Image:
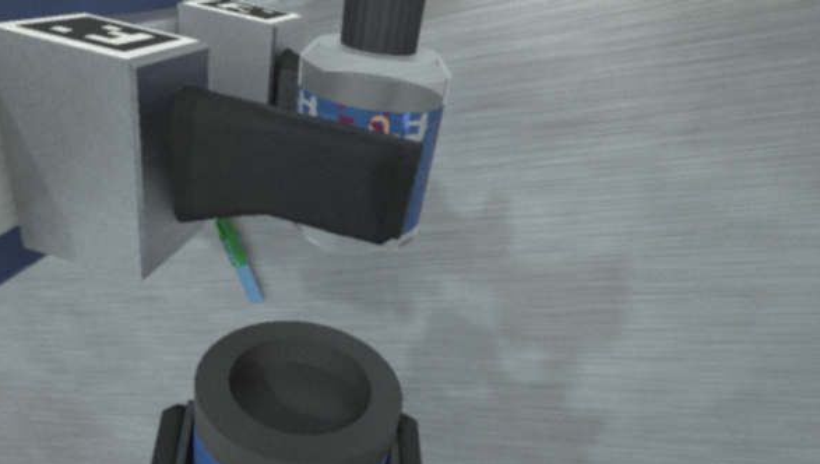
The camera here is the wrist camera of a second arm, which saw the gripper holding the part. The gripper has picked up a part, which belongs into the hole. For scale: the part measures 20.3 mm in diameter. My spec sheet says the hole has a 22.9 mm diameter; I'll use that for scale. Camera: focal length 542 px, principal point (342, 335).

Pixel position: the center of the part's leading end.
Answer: (352, 231)
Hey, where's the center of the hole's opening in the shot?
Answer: (301, 381)
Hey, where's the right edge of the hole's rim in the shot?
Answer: (371, 393)
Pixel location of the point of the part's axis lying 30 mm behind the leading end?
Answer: (382, 19)
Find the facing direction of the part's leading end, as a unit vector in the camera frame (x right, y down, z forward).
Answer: [-0.12, 0.79, 0.60]
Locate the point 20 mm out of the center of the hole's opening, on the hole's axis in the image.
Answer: (318, 274)
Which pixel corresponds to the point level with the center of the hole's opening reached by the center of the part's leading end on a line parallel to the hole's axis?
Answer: (332, 330)
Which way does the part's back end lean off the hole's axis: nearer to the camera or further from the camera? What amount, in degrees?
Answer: Nearer, 1 degree
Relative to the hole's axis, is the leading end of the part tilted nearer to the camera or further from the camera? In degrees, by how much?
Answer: Further, 1 degree
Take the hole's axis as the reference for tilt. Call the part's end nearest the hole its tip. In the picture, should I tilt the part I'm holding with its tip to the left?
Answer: Yes
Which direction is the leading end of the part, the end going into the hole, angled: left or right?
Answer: right
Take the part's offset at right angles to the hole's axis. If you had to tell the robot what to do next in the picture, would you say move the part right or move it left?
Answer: I'd say move it left.
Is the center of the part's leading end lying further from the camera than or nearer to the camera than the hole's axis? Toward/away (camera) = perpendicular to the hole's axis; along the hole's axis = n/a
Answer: Further
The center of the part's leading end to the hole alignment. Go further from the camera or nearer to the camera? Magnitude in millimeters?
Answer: Nearer, 15.4 mm
